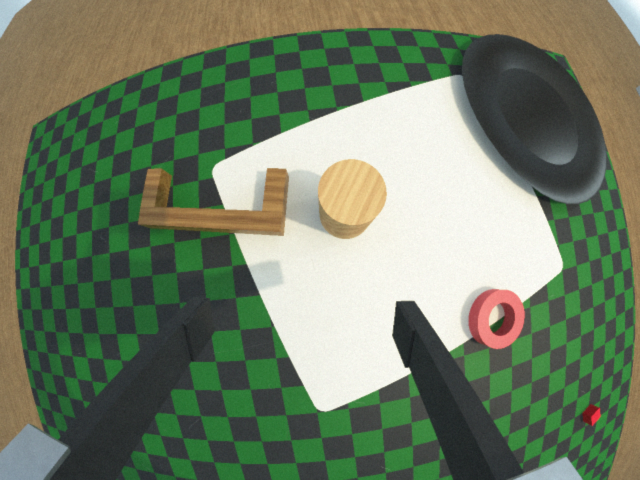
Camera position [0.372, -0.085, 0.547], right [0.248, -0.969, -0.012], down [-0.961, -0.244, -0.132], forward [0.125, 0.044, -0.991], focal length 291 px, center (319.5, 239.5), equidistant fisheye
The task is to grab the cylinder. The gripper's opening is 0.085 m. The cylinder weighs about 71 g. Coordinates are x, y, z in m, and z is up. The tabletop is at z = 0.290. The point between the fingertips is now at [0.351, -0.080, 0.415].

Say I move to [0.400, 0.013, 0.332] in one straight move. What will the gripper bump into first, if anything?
Nothing

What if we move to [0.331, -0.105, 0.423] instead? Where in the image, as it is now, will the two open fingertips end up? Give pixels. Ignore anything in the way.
[249, 375] and [437, 373]

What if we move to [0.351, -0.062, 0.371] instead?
[213, 299] and [349, 302]
